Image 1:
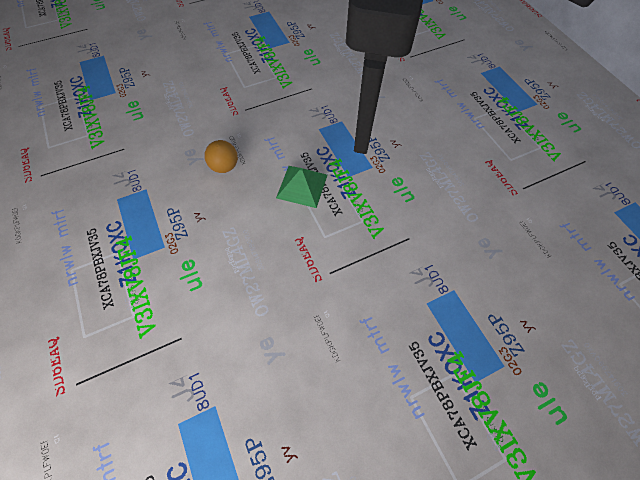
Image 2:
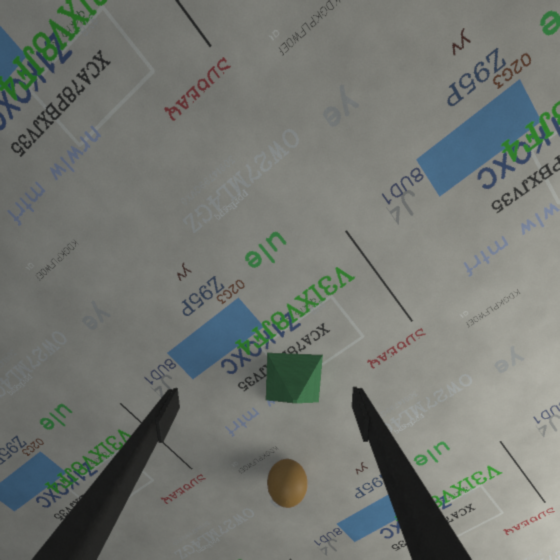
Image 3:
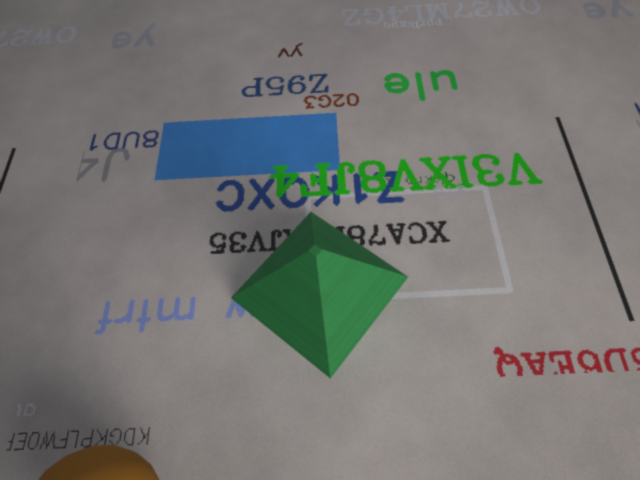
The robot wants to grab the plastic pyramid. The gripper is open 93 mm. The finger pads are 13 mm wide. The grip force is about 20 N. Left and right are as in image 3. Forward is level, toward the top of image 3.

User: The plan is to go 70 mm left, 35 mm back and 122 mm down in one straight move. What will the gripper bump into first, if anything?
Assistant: The plastic pyramid
